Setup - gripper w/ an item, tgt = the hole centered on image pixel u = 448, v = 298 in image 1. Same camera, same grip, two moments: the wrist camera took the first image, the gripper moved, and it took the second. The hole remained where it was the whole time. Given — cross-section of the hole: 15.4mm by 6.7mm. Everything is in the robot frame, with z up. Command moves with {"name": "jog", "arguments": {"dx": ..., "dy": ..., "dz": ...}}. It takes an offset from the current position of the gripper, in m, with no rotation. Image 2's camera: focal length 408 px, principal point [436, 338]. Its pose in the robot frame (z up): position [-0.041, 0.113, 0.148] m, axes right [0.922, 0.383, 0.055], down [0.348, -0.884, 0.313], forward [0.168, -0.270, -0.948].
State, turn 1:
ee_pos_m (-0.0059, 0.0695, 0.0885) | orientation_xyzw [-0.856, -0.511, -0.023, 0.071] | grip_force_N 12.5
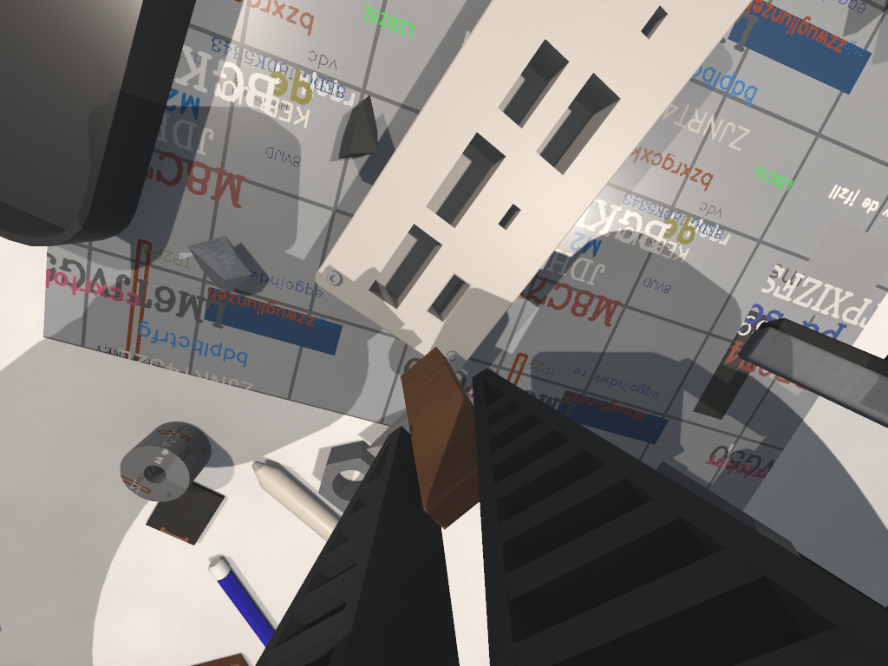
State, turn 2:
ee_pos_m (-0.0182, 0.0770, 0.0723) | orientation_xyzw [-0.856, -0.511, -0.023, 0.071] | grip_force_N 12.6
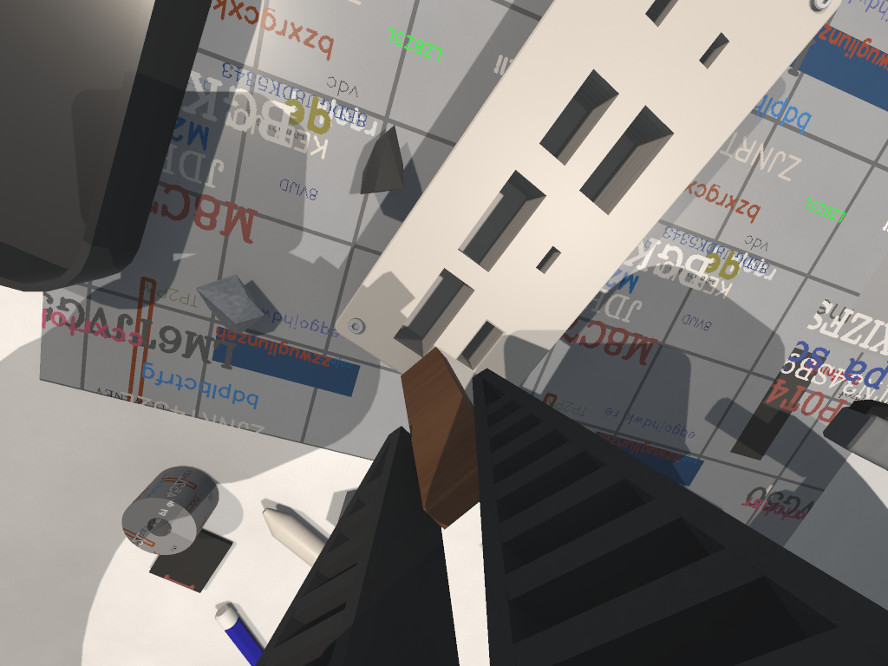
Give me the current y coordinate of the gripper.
0.0770 m
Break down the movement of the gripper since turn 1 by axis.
(-0.0123, 0.0075, -0.0162)
